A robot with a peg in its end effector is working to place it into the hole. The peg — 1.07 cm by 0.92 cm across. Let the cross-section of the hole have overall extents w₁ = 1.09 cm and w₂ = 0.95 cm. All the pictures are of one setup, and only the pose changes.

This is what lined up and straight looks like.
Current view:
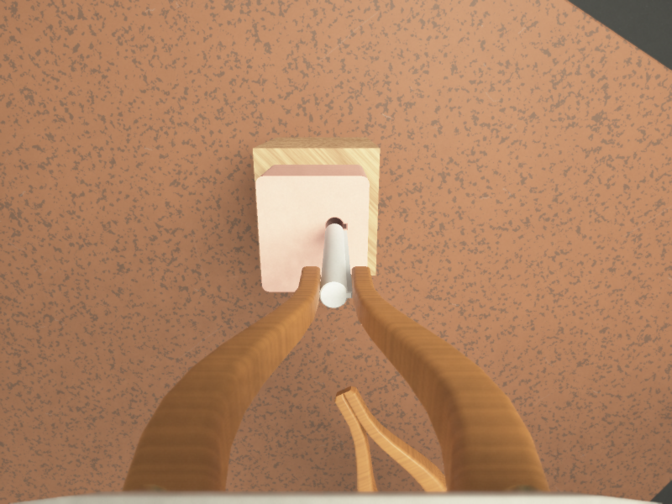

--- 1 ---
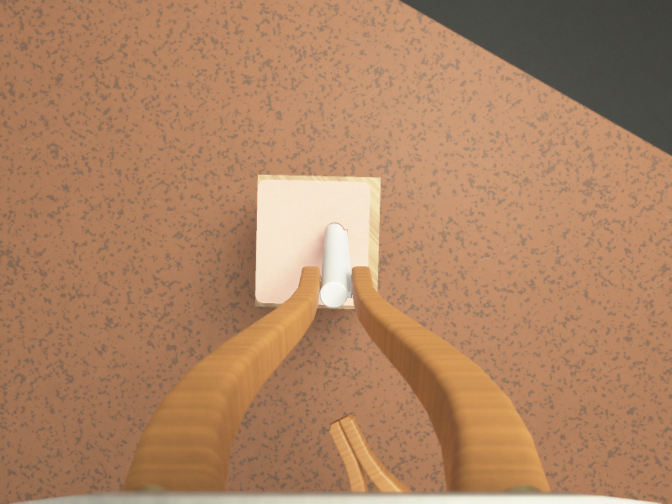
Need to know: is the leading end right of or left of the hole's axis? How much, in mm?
Right, 0.1 mm
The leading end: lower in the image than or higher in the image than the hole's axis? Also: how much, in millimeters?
0.0 mm
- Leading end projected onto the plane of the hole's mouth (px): (334, 232)

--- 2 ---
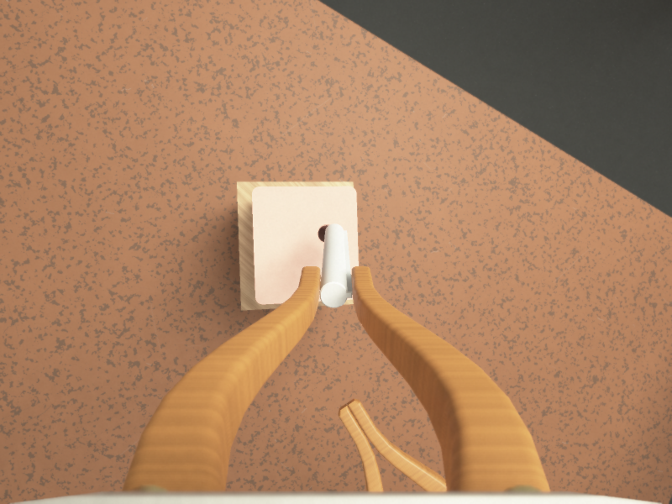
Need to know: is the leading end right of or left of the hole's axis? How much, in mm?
0.0 mm
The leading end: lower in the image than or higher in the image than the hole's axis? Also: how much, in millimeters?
0.0 mm
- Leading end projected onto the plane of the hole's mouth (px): (326, 233)

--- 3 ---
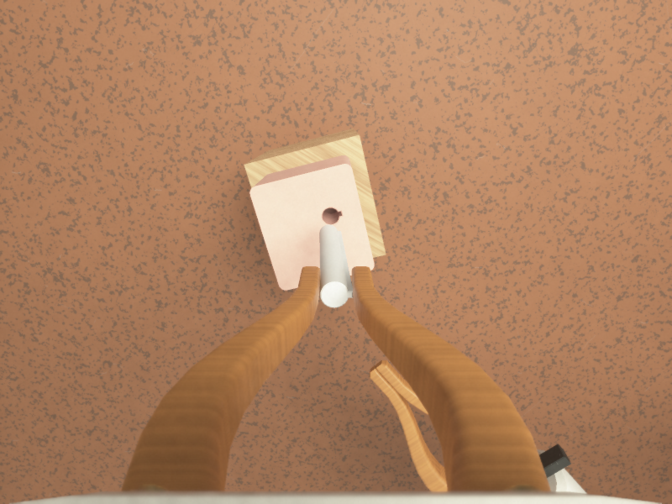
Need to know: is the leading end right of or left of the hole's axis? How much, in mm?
Left, 0.6 mm
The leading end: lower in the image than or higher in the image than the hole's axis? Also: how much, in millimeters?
Lower, 2.1 mm
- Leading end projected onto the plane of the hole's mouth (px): (329, 220)

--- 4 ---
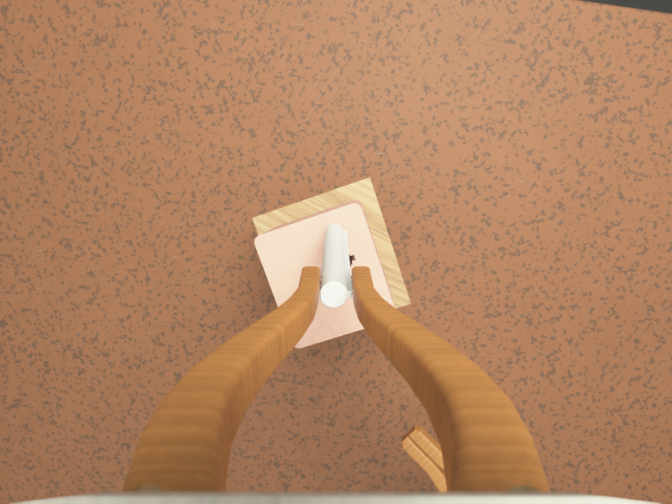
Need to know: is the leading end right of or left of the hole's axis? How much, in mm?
Left, 4.0 mm
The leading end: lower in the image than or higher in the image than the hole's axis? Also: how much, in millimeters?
Higher, 14.9 mm
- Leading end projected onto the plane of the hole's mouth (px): (334, 232)

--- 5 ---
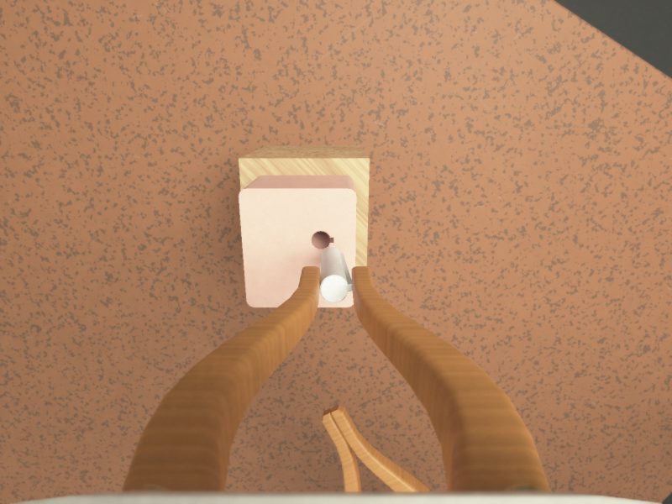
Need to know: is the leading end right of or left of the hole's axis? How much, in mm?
Right, 5.5 mm
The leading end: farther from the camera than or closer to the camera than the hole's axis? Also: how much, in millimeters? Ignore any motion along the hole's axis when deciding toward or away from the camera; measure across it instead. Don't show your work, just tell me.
Farther, 6.3 mm
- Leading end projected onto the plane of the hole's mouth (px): (330, 253)

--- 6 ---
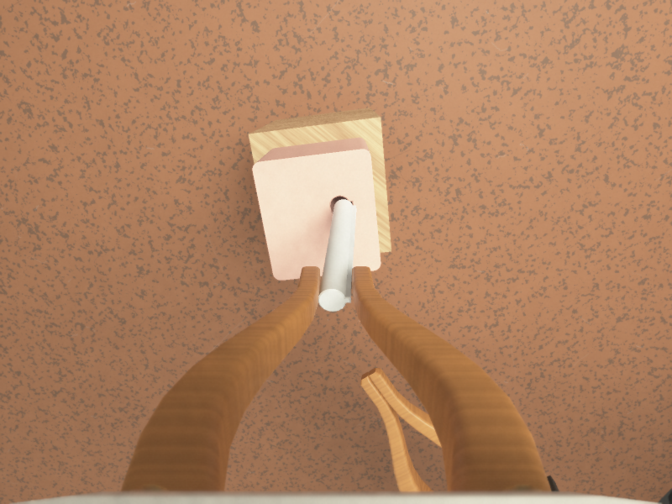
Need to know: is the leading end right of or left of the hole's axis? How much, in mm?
Right, 1.9 mm
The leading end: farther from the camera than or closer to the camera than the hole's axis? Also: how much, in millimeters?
Closer, 0.4 mm
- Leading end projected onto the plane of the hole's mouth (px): (343, 205)

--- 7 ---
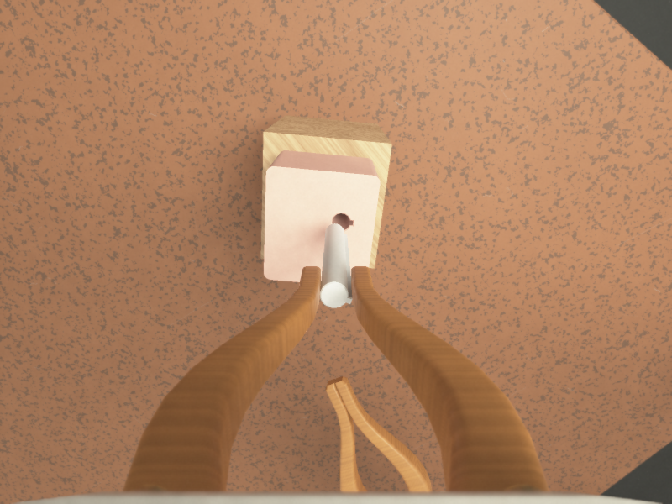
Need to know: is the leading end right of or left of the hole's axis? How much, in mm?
Left, 3.1 mm
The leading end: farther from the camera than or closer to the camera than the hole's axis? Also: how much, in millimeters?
Farther, 0.9 mm
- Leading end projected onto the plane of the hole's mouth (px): (335, 224)
